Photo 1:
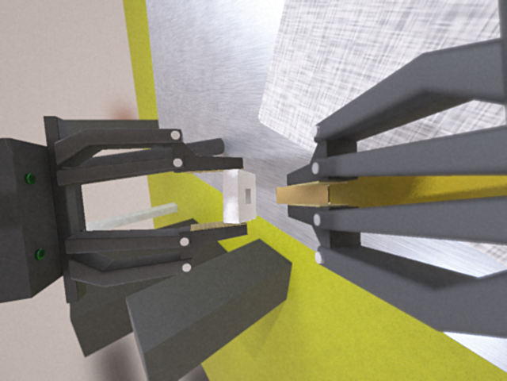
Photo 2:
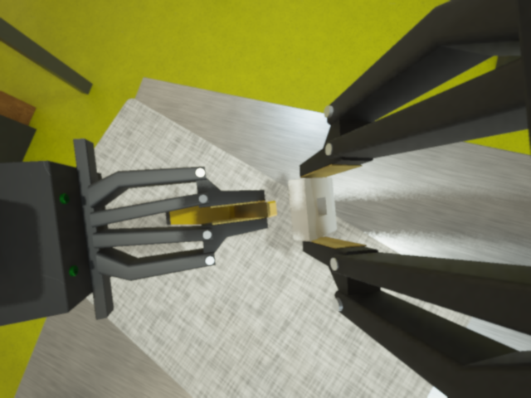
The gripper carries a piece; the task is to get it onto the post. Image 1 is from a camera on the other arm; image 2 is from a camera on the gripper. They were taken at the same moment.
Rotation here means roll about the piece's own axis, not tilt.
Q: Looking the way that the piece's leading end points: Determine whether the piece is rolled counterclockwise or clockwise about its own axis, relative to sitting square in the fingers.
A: counterclockwise
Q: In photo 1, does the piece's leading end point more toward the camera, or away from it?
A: toward
